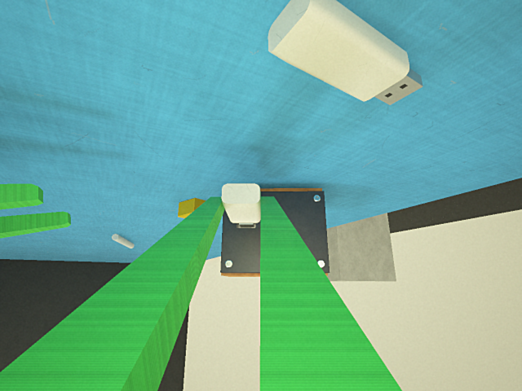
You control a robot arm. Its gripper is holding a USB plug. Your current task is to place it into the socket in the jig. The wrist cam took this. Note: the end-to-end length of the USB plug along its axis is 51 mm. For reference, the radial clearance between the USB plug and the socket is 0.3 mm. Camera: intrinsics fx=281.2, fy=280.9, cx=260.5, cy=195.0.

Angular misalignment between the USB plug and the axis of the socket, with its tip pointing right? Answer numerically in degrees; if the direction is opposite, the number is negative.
-1
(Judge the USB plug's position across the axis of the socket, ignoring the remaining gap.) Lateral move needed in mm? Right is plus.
-1 mm
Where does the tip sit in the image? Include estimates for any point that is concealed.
(246,219)
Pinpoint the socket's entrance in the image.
(246,224)
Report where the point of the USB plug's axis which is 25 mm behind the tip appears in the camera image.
(244,209)
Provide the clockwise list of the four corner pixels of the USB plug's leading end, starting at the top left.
(236,216), (256,216), (256,223), (236,223)
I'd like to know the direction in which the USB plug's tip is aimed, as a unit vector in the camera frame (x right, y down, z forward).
[0.00, 0.31, 0.95]
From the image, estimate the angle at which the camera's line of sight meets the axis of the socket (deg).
12°
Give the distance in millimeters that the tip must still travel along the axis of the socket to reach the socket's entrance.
Can't tell exactly when looking along the axis: roughly 11 to 31 mm. A side view would settle it.
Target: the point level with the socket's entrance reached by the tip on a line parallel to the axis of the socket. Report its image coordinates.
(248,225)
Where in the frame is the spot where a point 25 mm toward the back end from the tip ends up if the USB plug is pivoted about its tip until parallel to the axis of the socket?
(243,209)
